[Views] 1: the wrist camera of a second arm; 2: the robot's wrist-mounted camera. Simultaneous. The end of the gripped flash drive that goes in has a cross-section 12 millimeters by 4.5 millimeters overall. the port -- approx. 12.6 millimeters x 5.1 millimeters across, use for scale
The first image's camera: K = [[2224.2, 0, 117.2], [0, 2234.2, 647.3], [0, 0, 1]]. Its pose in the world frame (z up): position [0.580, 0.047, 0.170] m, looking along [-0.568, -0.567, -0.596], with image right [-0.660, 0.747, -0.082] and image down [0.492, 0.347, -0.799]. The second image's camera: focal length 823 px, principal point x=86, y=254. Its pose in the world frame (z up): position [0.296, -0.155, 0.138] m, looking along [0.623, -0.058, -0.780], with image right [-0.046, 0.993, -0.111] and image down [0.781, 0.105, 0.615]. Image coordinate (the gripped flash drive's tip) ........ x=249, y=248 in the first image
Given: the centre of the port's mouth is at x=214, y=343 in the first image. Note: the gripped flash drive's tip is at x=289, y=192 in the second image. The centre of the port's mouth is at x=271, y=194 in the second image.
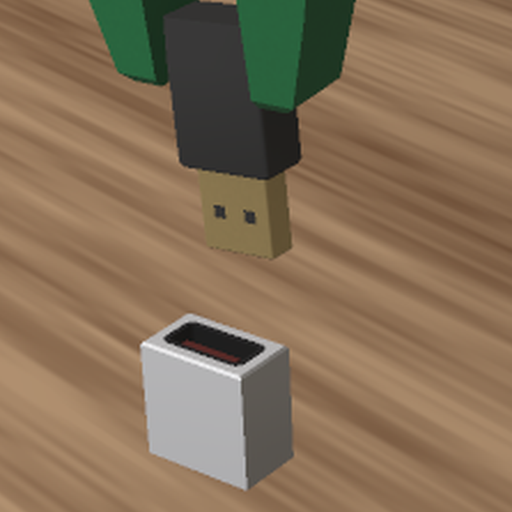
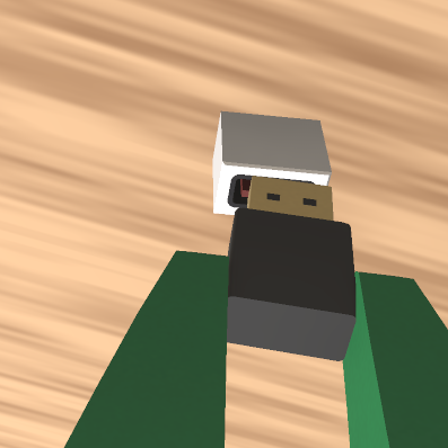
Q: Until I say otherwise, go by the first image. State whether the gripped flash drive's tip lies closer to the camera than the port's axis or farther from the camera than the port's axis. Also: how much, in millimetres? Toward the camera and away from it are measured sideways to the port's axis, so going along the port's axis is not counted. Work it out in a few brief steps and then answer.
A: The first image: tip at x=249, y=248, port at x=214, y=343
The second image: tip at x=289, y=192, port at x=271, y=194
Let g be the gap along the axis, d the offset away from the first image's camera, and s the offset to the right in the first image
s ≈ 5.7 mm
In the first image it looks 12.7 mm out along the axis: 0.87 g + 0.49 d - 0.01 s = 12.7
In the second image it looks 0.1 mm out along the axis: 0.56 g - 0.75 d - 0.35 s = 0.1
Solving: g = 11.4 mm, d = 5.7 mm
Answer: 5.7 mm farther
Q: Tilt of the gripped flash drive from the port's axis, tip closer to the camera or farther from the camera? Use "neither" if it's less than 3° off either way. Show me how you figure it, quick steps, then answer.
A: If it were straight, the gripped flash drive would be seen about 63° from end-on
It's seen about 68° from end-on
Its back end leans 68 - 63 = 5° farther from the camera, so its tip points closer to the camera
Answer: Closer
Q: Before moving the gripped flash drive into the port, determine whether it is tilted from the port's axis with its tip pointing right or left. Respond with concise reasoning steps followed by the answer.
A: Tip at x=249, y=248
30 mm back along its center line: x=226, y=32
If it were straight, that would be at x=238, y=38
The difference has a component of 12.1 px left
At about 7.66 px/mm, that's 12.1 / 7.66 = 1.6 mm
Its back end leans asin(1.6 / 30) = 3° that way, so its tip points right
Answer: Right
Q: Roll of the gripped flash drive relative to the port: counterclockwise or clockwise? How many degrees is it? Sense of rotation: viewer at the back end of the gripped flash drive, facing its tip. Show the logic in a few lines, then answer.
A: Across its tip, its midline runs from x=215, y=241 to x=283, y=254
Matched to the port, that would run from x=216, y=241 to x=283, y=254
So it's rolled about 1° counterclockwise
Answer: 1° counterclockwise
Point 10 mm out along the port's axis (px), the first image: x=209, y=279
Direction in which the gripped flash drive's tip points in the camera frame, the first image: [0.13, 0.85, 0.52]
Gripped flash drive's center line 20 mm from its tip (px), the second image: x=287, y=269
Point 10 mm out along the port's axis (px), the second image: x=275, y=229
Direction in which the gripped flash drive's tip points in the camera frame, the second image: [0.21, -0.57, 0.79]
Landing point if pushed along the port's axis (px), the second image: x=283, y=154
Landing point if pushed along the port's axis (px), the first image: x=253, y=321
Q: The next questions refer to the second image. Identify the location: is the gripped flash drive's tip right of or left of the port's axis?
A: Right
